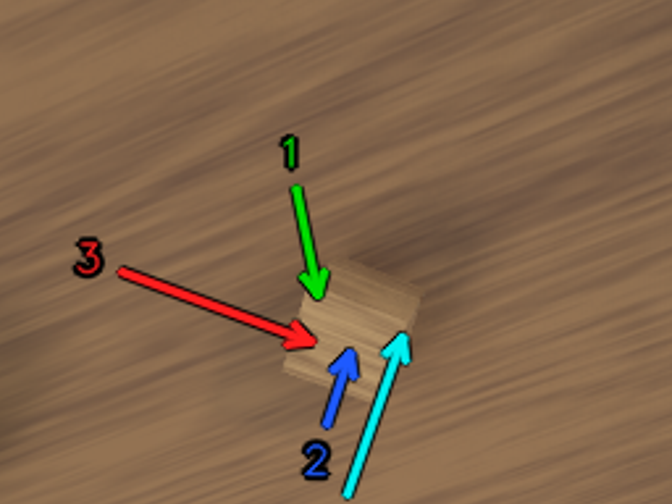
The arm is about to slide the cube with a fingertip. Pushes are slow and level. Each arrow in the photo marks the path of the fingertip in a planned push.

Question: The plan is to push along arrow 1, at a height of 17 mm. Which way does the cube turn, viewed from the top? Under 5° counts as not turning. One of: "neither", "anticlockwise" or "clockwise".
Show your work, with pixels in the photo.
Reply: The push goes from (296, 188) to (318, 294).
In the photo, it goes mostly down.
The center of mass is at (356, 328). Projected to the push's height, it's at (349, 338).
The push's line passes left of the center of mass.
Pushing down, left of the center of mass, turns it counterclockwise.
Answer: anticlockwise
